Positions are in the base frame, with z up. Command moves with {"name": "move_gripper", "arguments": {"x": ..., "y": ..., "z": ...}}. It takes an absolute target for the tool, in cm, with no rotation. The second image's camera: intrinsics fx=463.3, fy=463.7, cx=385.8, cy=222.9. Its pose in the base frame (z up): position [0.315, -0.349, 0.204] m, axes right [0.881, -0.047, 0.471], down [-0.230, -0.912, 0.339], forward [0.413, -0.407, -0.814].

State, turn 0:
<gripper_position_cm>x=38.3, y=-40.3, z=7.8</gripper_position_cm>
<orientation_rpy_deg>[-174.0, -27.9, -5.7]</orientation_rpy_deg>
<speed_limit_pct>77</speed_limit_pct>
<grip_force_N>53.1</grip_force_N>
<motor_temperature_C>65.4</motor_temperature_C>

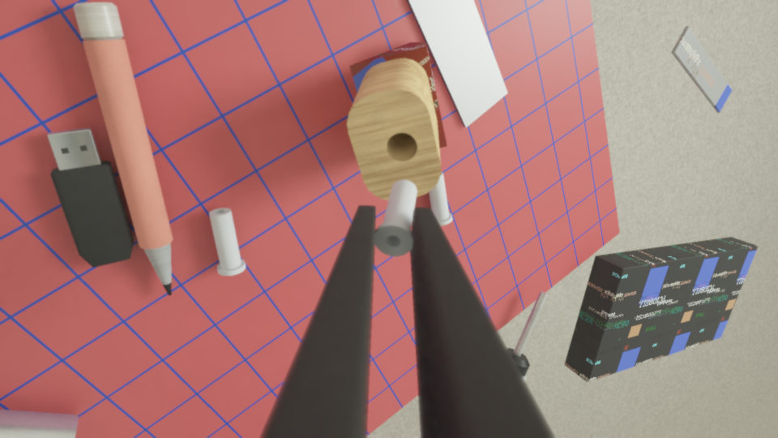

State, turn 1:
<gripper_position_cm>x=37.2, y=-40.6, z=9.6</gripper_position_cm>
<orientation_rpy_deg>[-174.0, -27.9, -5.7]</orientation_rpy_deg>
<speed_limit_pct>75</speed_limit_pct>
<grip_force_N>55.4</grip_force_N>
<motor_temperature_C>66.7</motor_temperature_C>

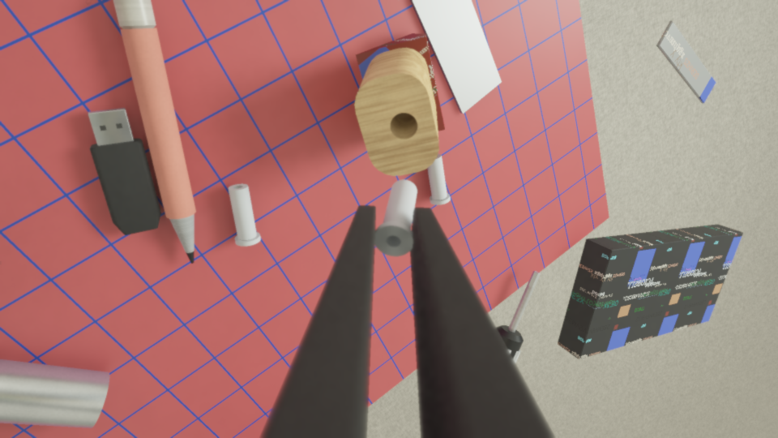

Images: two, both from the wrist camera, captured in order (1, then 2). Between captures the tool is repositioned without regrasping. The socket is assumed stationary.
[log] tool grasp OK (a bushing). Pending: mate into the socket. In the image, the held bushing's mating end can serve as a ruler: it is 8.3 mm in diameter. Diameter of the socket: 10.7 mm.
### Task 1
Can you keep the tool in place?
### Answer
{"name": "move_gripper", "arguments": {"x": 37.2, "y": -40.6, "z": 9.6}}

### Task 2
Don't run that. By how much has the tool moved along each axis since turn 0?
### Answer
x=-1.1, y=-0.3, z=1.8
